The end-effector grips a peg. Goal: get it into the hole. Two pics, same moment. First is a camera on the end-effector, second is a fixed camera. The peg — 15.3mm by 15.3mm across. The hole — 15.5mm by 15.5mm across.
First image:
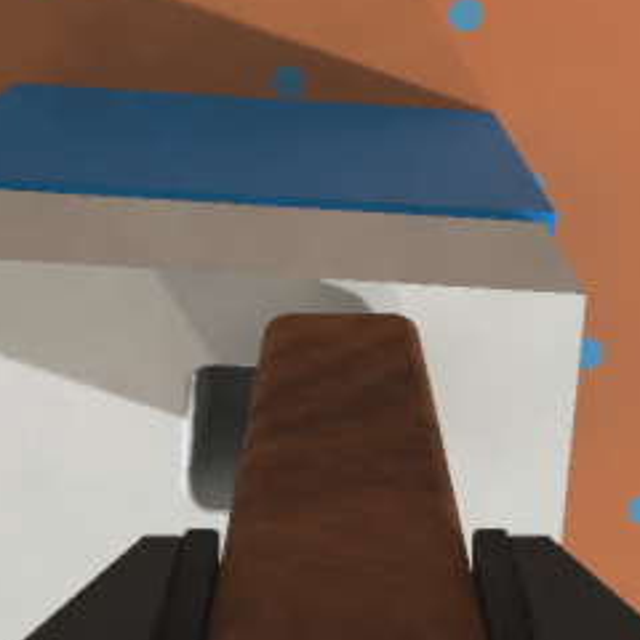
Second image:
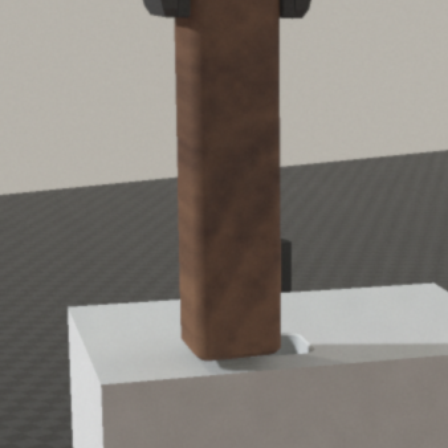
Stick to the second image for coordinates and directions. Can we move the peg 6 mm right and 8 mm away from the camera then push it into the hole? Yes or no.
No. Tilt the peg's rear end 3 degrees away from the camera, pivoting on its tip. Twist it 4 degrees clockwise, as seen from its rear end. Then make that move, and guide it straight in.
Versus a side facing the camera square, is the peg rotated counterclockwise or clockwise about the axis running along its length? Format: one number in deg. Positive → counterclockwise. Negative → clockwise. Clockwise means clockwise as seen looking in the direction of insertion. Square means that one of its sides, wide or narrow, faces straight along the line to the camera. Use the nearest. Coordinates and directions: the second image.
14
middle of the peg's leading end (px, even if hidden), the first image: (341, 386)
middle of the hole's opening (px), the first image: (262, 441)
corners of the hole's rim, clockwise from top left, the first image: (188, 363), (344, 373), (335, 517), (182, 508)
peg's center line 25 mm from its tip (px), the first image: (342, 468)
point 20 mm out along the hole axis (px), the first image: (251, 520)
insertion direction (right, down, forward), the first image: [0.00, -0.24, 0.97]
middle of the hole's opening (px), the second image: (264, 345)
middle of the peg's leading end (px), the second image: (230, 347)
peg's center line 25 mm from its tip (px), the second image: (228, 210)
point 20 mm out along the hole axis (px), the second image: (263, 238)
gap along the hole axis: 2 mm
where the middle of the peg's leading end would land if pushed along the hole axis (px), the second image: (230, 357)
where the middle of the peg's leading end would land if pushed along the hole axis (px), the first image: (341, 380)
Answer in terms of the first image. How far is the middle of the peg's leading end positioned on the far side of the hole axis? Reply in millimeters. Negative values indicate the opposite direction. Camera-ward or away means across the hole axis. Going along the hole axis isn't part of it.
-7
